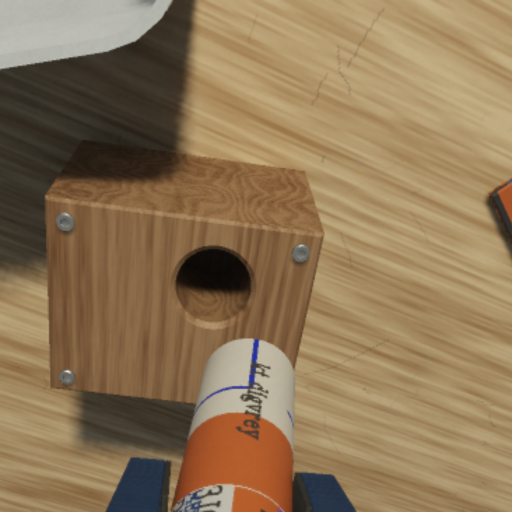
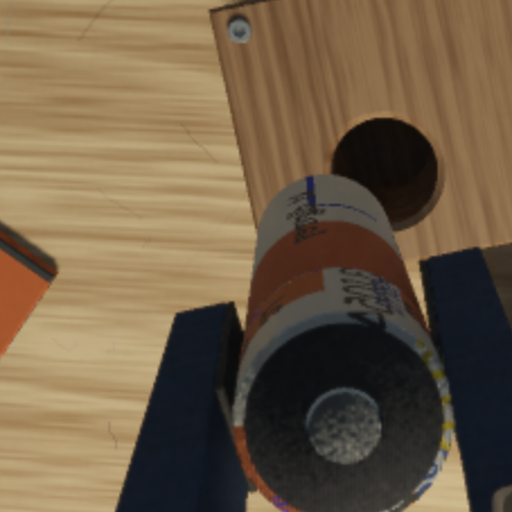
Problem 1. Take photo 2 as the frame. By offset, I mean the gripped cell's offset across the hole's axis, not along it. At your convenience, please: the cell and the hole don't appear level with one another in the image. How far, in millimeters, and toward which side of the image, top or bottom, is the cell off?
Toward the bottom, 1.7 mm
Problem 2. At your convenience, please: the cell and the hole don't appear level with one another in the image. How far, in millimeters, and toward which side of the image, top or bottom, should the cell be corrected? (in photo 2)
Toward the top, 1.7 mm
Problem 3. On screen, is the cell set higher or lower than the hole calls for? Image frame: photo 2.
lower
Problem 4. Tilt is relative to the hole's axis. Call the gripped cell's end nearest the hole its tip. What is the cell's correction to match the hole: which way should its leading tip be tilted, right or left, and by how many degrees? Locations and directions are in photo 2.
Right, 5 degrees
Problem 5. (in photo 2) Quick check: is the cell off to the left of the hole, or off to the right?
It's off to the left.
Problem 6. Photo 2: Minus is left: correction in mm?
8.8 mm
